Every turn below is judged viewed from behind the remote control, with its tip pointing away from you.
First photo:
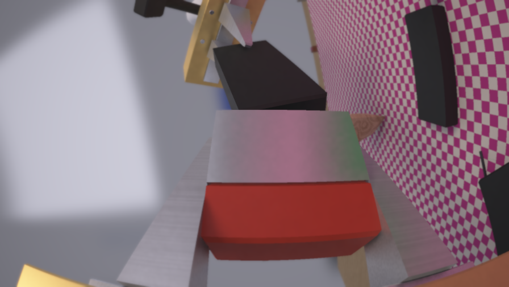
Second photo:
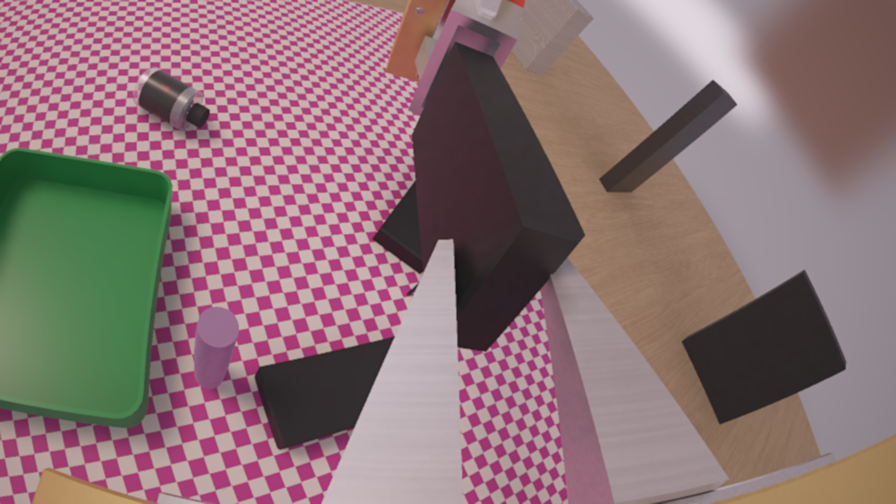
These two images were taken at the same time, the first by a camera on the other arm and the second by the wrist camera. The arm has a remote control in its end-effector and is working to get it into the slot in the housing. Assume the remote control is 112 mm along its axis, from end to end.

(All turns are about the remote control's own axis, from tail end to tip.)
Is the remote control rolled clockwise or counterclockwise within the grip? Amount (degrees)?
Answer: 24° clockwise
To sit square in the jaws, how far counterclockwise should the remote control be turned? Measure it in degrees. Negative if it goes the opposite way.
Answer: 24
